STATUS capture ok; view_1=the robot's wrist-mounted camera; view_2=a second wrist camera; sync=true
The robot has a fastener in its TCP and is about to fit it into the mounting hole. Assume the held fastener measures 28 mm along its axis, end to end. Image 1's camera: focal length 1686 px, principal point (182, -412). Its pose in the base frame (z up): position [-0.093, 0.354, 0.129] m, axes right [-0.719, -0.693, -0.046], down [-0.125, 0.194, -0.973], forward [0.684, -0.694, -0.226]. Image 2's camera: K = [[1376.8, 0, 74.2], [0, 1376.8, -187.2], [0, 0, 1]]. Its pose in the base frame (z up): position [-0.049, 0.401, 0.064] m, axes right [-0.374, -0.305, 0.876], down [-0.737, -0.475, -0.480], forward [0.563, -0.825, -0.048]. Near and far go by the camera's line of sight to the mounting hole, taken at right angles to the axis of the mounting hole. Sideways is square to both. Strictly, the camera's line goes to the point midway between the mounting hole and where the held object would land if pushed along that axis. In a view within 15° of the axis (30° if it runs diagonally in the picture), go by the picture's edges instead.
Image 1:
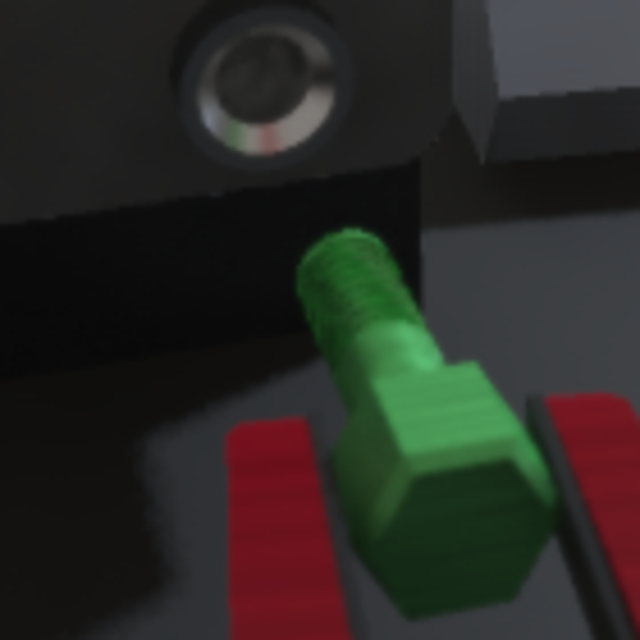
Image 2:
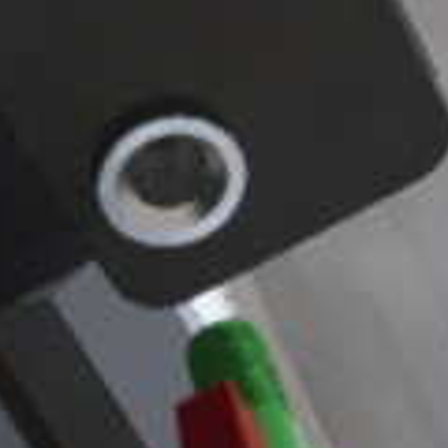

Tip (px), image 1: (343, 273)
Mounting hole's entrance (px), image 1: (267, 89)
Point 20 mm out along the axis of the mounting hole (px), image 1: (324, 209)
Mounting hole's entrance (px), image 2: (172, 182)
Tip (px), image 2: (224, 349)
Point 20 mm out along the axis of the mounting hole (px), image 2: (210, 296)
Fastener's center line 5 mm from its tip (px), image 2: (236, 387)
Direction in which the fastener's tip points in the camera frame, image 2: [-0.13, -0.33, 0.94]
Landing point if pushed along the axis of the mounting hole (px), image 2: (168, 179)
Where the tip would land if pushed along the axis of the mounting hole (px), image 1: (261, 92)
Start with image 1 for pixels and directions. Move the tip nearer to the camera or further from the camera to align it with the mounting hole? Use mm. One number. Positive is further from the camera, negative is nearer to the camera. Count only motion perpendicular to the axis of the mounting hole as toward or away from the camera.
0
